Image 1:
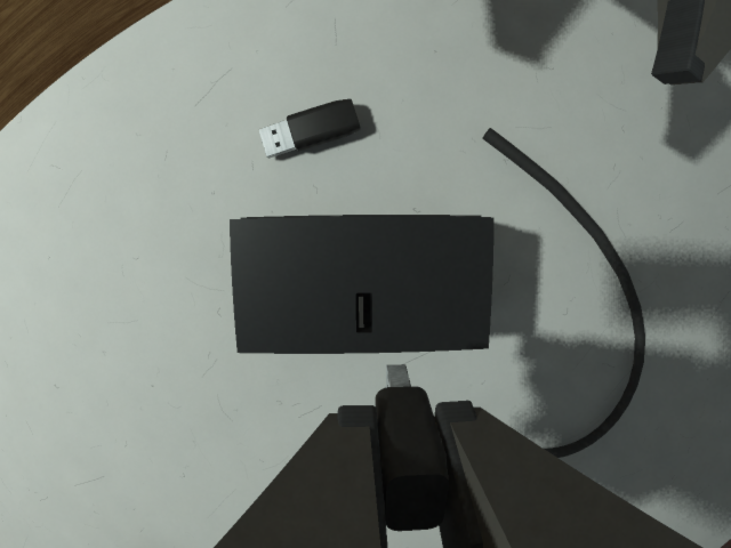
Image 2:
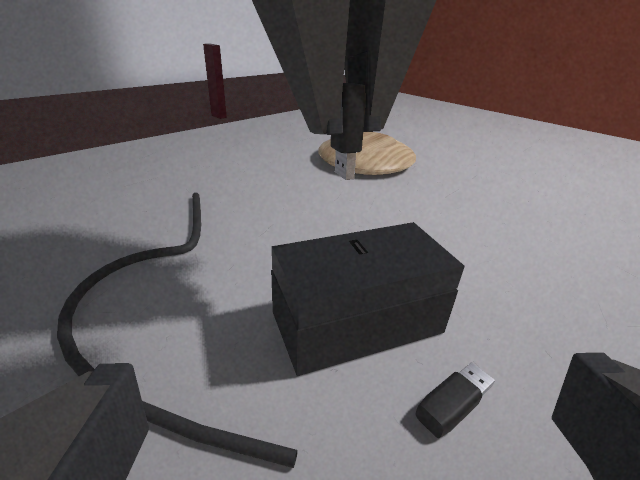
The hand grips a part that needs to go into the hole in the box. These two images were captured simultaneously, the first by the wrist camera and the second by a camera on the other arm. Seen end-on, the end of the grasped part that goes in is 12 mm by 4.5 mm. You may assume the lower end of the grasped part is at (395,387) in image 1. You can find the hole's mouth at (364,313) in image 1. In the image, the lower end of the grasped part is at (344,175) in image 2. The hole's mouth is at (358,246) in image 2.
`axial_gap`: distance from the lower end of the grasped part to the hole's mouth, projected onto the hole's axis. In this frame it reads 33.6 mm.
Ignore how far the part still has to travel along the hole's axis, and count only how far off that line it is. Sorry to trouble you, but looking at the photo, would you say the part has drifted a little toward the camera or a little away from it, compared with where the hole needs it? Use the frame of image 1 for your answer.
away

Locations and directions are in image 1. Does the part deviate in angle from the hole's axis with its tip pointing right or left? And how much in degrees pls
1.6 deg right

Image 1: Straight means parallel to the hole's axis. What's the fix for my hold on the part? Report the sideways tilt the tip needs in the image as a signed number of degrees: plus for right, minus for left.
-1.6°

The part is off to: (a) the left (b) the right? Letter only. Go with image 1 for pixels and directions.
b

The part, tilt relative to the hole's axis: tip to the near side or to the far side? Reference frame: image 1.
Near side

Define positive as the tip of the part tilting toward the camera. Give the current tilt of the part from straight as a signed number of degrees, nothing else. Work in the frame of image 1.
4.7
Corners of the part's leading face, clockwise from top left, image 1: (386,364), (405,363), (404,408), (385,409)
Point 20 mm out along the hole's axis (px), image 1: (366,331)
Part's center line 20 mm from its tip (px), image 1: (404,437)
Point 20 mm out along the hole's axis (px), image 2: (362,210)
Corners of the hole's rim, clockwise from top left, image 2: (348,240), (357,239), (368,252), (359,254)
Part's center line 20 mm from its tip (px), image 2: (346,130)
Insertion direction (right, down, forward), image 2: [-0.04, 0.84, 0.54]
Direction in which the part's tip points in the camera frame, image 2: [-0.02, 0.88, 0.47]
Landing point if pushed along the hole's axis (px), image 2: (338,238)
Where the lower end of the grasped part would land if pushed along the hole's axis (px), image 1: (384,343)

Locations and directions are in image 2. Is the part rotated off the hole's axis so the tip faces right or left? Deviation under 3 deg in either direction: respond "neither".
neither

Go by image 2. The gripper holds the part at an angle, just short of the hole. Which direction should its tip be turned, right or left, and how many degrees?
Left, 1.7 degrees

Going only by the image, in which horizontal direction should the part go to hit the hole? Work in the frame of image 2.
Rightward
